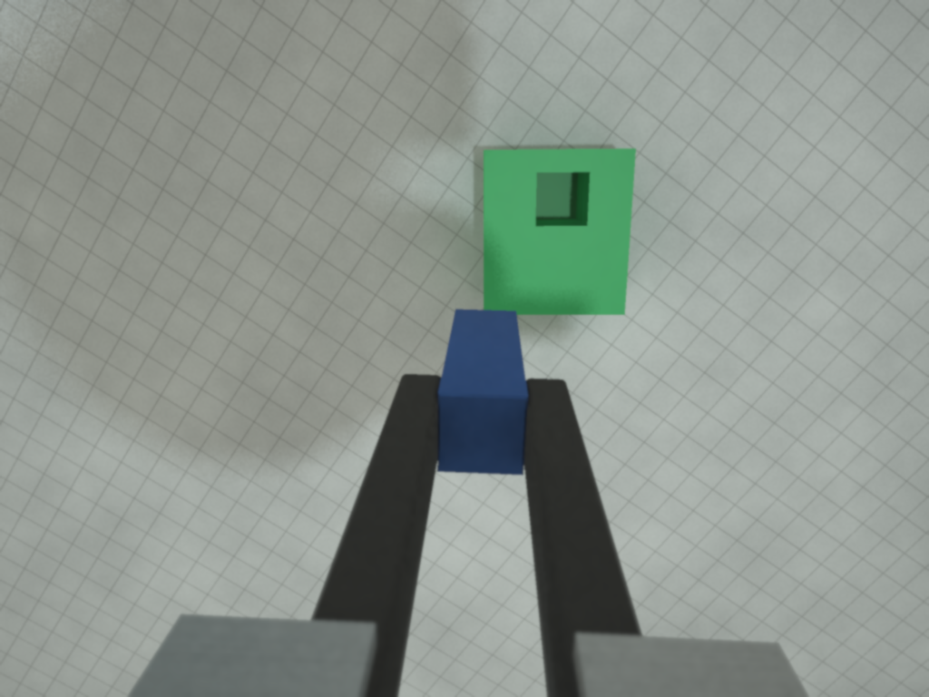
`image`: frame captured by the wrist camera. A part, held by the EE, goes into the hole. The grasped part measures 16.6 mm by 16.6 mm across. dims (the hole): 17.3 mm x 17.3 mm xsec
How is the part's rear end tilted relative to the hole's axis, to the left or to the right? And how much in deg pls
Left, 1°
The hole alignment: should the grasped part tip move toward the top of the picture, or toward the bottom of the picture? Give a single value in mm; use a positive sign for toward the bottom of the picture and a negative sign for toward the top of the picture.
-35.2
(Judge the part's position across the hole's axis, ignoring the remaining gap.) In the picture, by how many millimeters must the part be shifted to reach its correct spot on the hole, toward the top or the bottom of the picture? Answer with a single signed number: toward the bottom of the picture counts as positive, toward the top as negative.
-35.2 mm
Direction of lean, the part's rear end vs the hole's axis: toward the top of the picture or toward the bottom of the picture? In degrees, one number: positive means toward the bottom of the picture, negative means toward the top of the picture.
2
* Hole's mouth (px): [562, 199]
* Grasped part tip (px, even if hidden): [484, 338]
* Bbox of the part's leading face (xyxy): [456, 310, 514, 365]
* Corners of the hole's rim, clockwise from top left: [536, 172], [590, 172], [587, 225], [535, 226]
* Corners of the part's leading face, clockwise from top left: [457, 310], [514, 312], [511, 365], [456, 363]
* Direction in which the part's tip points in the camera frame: [0.04, -0.32, 0.95]
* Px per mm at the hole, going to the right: 3.0
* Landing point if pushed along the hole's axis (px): [484, 303]
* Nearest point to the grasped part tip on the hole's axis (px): [584, 208]
